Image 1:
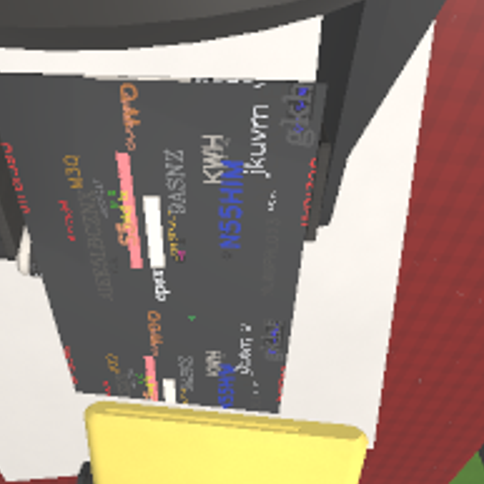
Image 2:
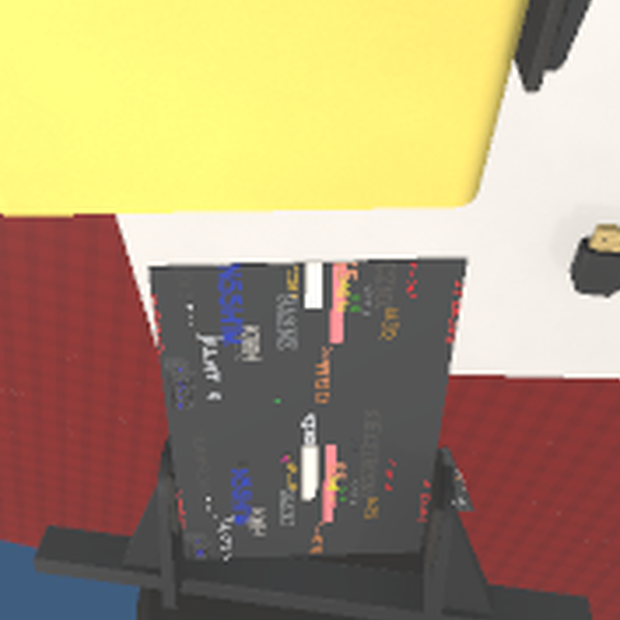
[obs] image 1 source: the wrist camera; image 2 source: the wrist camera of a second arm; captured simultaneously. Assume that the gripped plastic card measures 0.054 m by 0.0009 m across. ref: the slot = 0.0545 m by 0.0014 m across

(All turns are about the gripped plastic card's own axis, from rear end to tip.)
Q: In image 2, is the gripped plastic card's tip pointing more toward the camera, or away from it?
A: Toward
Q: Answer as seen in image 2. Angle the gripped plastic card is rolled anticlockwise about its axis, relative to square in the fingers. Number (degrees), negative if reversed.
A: +10
